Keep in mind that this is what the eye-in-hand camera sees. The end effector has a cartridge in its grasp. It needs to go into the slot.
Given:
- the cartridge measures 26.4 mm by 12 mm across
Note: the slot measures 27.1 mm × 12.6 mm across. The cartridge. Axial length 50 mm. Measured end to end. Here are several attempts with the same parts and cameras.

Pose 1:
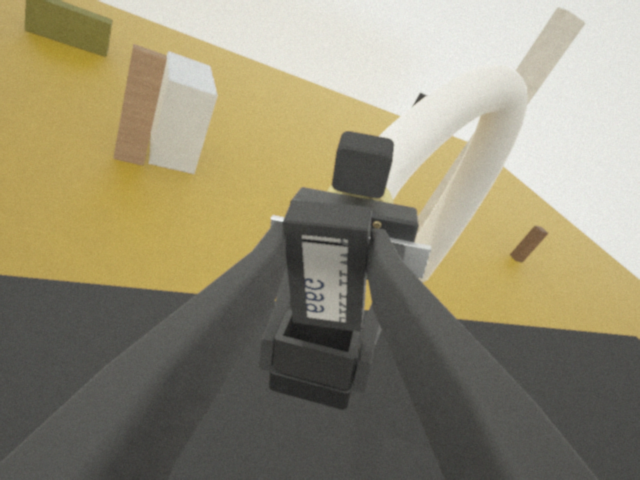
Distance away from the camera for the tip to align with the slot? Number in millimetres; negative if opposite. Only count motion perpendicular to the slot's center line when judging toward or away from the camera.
1
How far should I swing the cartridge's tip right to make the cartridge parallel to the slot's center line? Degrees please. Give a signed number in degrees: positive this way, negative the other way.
-6.1
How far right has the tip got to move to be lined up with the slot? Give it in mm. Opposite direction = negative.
-3
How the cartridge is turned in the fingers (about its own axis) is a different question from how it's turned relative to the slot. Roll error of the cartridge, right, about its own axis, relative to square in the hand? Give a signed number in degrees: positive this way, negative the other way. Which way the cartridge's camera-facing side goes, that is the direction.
-7.3
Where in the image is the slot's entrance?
(318, 332)
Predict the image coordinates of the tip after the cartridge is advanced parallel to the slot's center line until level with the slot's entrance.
(326, 335)

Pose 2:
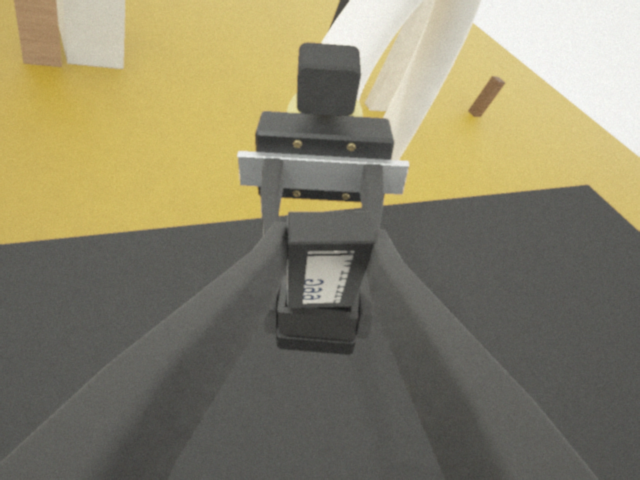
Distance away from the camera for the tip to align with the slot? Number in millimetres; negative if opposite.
0
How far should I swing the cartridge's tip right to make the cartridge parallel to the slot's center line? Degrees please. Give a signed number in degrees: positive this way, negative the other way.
2.5
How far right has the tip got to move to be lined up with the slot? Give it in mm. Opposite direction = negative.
0
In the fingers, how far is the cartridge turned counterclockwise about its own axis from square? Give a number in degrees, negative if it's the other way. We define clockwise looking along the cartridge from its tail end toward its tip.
8.0
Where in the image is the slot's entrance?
(319, 296)
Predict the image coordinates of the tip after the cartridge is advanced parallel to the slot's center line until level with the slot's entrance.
(319, 296)

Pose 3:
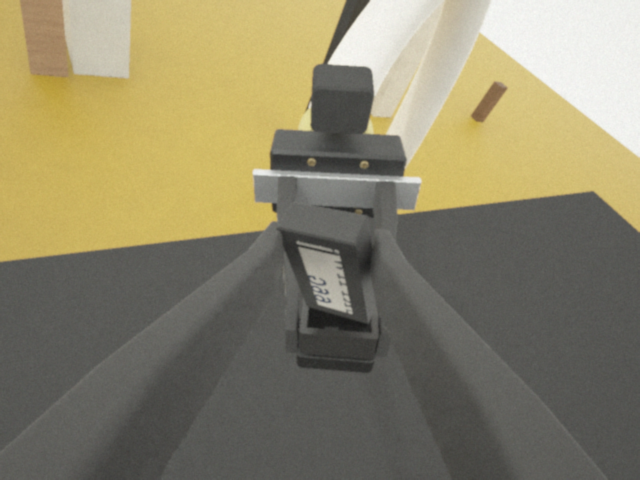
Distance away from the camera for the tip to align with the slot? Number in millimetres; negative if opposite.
0
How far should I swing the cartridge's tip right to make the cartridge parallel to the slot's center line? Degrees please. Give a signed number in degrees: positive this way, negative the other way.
-11.2
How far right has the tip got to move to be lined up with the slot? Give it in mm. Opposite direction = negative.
0
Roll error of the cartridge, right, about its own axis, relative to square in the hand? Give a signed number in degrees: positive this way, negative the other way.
-18.3
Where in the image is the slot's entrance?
(339, 316)
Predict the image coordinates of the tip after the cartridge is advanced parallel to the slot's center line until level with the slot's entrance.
(340, 316)

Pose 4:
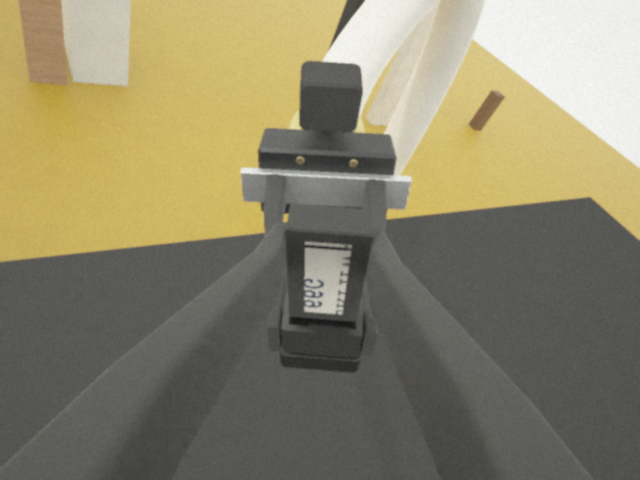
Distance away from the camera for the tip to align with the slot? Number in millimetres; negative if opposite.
0
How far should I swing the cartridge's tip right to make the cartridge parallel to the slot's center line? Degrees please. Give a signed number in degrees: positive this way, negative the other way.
0.0
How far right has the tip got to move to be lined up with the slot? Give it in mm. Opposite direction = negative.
0
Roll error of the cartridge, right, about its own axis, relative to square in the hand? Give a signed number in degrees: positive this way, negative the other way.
0.0
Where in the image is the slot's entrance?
(323, 313)
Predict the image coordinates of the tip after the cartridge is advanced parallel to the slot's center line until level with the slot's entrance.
(323, 313)
